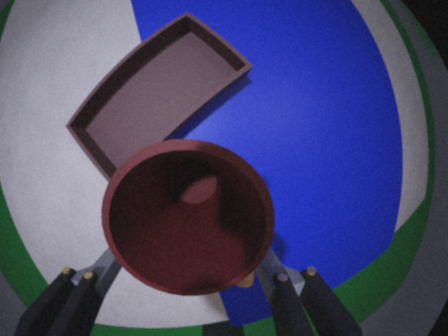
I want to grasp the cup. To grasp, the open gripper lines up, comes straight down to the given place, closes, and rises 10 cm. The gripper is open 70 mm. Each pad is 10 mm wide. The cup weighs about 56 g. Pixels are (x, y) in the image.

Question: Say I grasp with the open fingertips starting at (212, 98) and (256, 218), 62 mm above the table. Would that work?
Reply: No.
